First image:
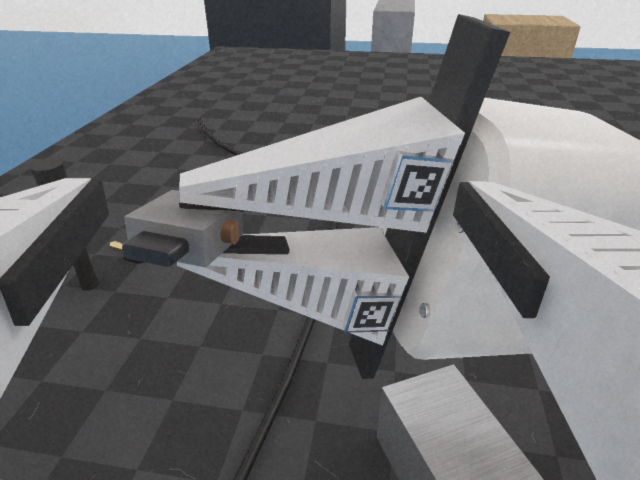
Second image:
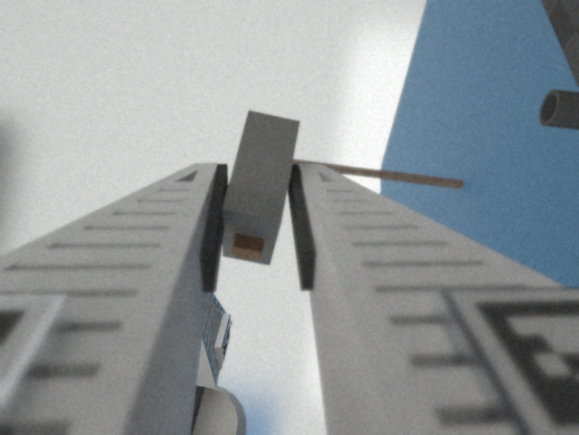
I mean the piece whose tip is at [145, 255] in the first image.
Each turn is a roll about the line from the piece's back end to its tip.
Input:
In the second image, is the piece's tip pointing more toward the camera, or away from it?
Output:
Away

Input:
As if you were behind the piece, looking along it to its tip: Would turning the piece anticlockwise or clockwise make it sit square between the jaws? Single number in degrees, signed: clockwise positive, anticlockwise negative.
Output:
-11
